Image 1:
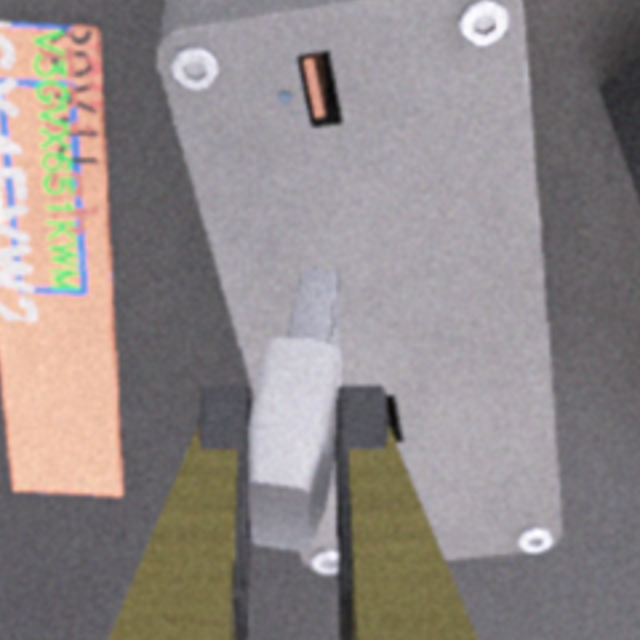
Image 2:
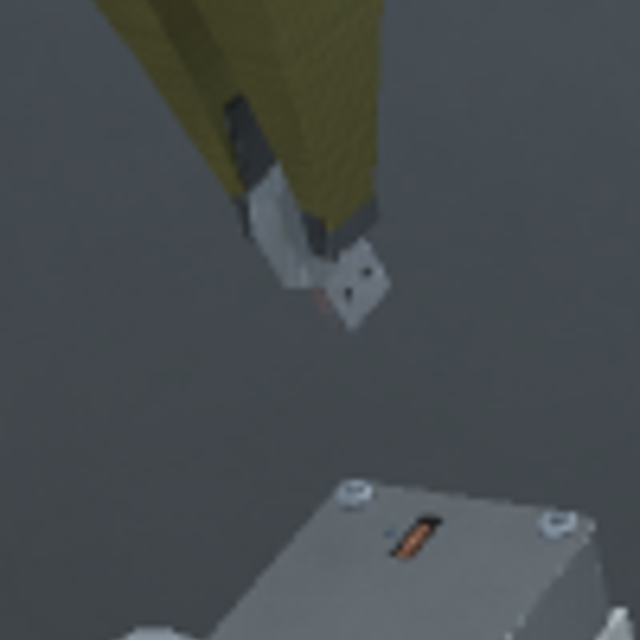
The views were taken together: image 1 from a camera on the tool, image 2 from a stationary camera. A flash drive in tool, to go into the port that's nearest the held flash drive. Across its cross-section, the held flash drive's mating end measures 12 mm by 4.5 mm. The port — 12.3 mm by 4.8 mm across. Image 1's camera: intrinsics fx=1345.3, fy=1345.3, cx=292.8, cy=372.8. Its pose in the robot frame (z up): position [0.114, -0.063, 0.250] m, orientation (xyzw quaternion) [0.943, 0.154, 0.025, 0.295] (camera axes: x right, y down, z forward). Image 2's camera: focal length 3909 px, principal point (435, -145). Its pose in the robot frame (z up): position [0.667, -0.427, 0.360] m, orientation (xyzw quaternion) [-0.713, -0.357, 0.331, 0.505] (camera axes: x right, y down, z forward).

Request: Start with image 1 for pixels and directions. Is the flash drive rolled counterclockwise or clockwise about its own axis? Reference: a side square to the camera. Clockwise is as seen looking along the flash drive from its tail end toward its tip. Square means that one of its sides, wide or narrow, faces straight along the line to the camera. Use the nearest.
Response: counterclockwise
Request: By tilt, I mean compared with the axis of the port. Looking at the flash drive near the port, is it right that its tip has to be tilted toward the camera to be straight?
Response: No
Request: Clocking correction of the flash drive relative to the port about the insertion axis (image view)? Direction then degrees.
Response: CCW 10.6 deg
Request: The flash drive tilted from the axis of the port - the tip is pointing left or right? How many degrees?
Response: right, 8.8 degrees
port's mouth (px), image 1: (320, 90)
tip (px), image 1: (321, 299)
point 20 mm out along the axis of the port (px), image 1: (320, 172)
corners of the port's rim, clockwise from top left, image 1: (295, 55), (329, 50), (343, 124), (311, 128)
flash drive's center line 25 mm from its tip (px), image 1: (286, 481)
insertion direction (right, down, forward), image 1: [0.01, -0.69, 0.72]
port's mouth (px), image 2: (416, 537)
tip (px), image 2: (362, 308)
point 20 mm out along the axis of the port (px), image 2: (393, 438)
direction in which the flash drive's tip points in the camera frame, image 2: [0.43, 0.80, 0.43]
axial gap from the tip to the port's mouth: 45.8 mm
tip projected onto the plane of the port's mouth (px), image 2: (416, 537)
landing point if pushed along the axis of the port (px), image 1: (320, 90)
